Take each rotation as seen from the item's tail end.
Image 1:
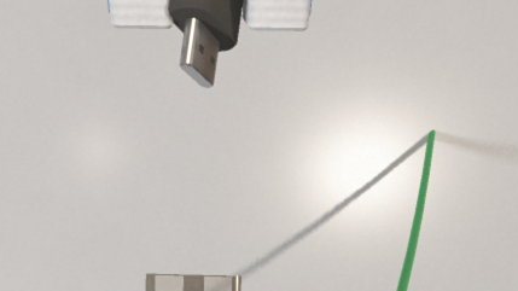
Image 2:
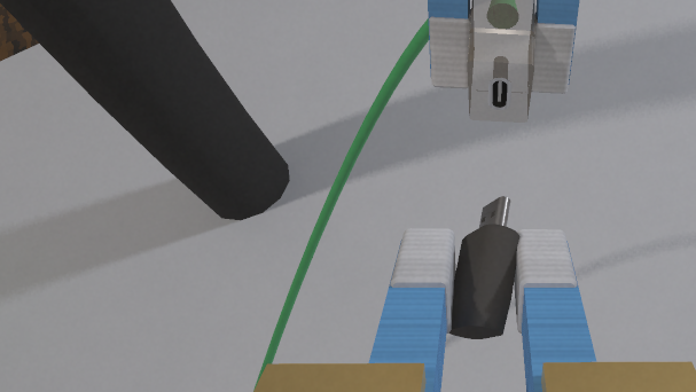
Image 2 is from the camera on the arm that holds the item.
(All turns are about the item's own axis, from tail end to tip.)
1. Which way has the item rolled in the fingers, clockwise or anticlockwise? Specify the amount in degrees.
29 degrees clockwise
